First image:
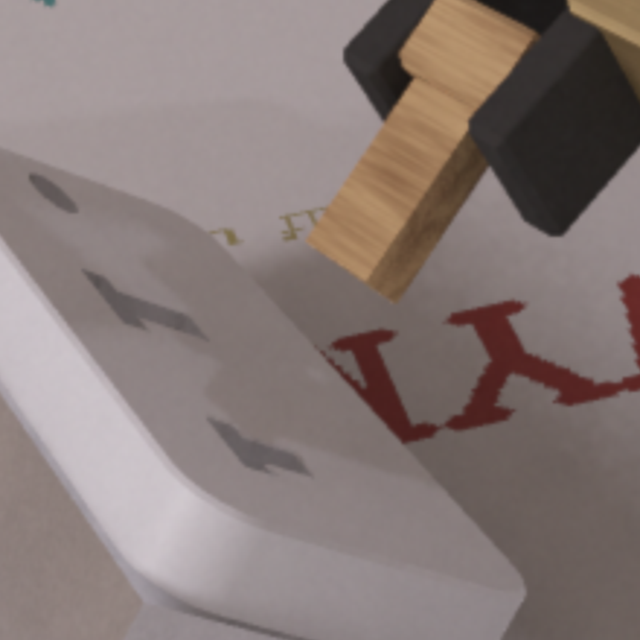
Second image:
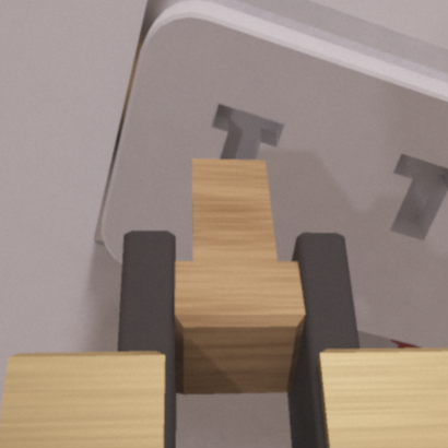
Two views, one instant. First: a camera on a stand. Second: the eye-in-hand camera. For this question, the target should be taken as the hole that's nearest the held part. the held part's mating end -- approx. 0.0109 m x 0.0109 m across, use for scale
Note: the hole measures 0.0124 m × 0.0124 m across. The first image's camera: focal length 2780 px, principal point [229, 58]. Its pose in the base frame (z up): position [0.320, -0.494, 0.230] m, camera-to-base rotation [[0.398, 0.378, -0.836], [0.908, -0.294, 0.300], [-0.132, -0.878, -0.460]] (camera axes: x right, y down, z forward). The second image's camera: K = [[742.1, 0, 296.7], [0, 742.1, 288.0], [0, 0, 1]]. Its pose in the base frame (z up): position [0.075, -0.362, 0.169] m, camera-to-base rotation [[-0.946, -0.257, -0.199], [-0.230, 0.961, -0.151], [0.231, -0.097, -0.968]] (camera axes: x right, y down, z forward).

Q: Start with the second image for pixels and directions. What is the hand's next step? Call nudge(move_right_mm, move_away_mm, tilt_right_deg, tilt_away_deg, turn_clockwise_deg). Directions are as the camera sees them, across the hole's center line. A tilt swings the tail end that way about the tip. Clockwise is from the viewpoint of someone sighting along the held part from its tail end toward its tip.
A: nudge(1.8, 2.2, -6, -14, 14)
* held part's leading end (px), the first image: [359, 278]
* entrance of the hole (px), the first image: [266, 452]
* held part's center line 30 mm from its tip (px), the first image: [502, 64]
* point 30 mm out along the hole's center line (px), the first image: [385, 234]
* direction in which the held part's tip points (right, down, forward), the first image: [-0.56, 0.82, -0.07]
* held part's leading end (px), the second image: [227, 188]
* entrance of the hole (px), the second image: [241, 146]
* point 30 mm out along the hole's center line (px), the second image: [236, 217]
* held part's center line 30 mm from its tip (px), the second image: [236, 336]
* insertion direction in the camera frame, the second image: [-0.04, -0.52, 0.85]
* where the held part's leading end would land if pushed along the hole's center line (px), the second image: [233, 133]
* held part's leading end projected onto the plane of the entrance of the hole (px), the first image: [261, 457]
